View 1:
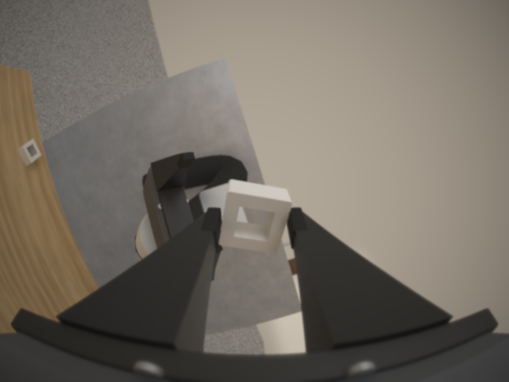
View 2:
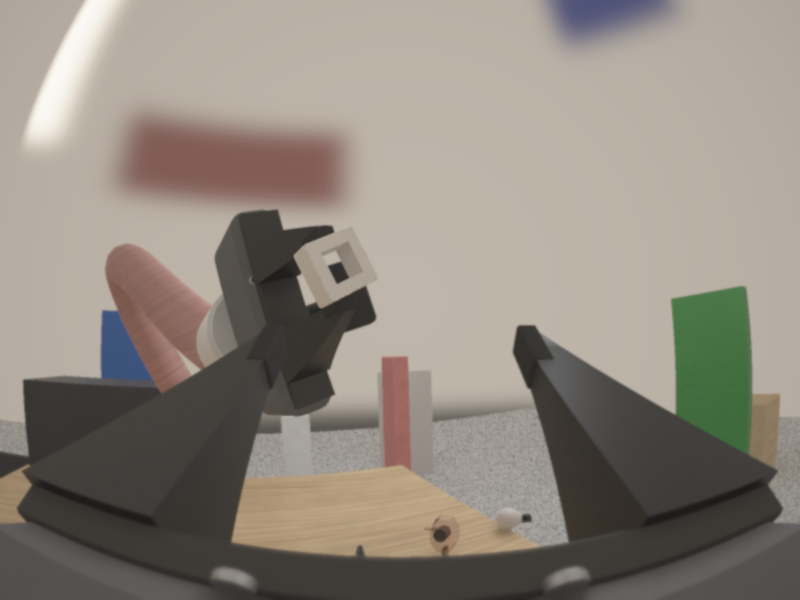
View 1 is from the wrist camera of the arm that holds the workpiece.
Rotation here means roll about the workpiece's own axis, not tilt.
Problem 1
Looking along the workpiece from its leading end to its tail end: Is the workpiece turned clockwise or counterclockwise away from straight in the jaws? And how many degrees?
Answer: 11° counterclockwise
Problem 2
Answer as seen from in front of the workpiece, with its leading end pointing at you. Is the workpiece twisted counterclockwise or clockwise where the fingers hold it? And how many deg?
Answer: 11° counterclockwise
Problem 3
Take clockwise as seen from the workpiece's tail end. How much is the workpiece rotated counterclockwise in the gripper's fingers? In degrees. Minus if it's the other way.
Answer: -11
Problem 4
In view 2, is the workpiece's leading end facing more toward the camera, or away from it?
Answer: Toward
